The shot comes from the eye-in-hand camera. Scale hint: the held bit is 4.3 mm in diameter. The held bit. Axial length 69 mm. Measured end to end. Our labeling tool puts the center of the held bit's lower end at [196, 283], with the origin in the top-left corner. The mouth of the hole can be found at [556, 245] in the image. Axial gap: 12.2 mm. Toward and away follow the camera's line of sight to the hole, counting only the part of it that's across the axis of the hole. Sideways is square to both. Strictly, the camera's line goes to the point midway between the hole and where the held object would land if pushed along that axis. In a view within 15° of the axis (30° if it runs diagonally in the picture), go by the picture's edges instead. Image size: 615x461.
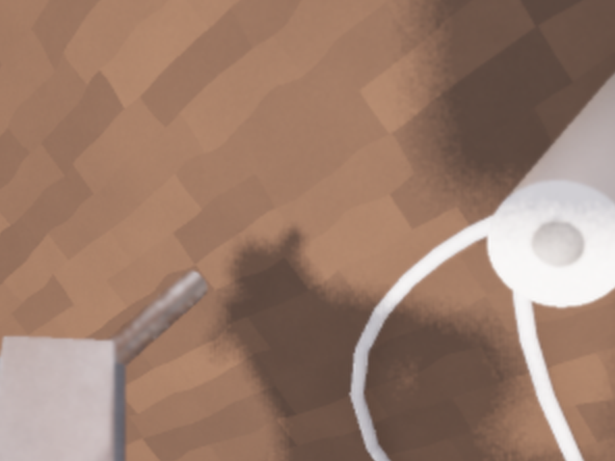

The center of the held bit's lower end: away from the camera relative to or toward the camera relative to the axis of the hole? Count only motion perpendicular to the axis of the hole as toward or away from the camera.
Away
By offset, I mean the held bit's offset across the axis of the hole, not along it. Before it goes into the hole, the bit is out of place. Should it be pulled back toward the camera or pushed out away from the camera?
Pulled back
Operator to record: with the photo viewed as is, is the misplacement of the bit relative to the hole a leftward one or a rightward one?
Leftward
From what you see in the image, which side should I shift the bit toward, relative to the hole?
The right
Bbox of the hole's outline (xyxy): [529, 222, 584, 269]
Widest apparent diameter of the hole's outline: 54 px
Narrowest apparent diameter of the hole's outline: 47 px
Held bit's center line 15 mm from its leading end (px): [133, 337]
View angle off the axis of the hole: 32 deg
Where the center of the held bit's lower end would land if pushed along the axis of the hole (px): [241, 243]
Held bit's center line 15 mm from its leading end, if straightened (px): [133, 337]
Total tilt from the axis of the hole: 0 deg
